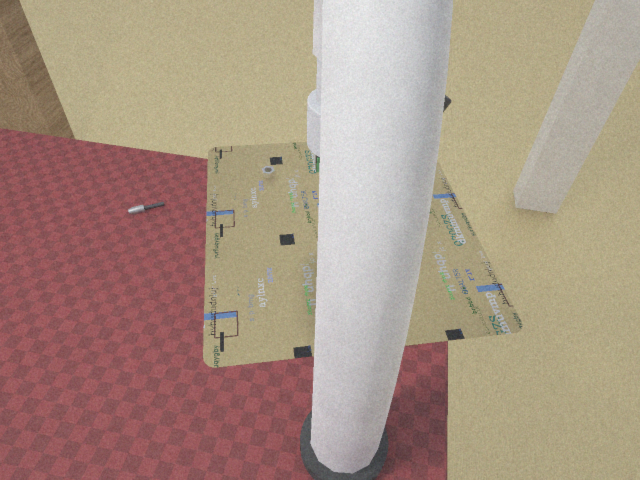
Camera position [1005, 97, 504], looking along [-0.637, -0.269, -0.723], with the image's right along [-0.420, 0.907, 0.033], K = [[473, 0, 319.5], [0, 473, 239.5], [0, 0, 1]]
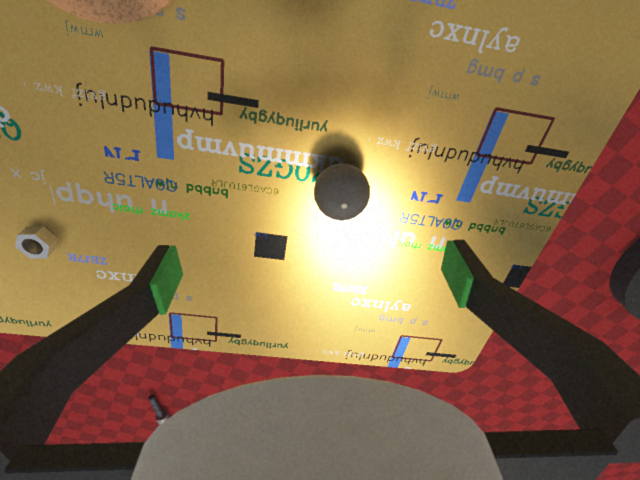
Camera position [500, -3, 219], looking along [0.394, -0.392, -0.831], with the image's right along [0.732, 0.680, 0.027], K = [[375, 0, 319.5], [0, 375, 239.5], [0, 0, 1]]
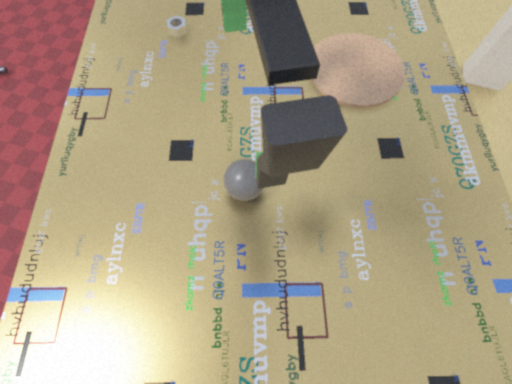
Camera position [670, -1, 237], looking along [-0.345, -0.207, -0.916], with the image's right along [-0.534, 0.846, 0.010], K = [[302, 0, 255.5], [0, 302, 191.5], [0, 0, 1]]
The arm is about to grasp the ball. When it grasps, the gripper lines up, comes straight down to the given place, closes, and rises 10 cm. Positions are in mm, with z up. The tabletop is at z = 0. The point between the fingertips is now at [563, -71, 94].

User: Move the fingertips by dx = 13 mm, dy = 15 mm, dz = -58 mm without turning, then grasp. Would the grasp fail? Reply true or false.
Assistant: true

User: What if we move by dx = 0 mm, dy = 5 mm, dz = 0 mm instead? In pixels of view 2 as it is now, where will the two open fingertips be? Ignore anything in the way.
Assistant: [187, 251] and [454, 246]

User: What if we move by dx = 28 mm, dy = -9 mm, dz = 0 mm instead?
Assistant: [224, 304] and [464, 299]

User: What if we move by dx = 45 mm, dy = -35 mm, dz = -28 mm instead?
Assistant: [232, 310] and [426, 306]

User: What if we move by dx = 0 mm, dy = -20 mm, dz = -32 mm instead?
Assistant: [177, 245] and [393, 241]
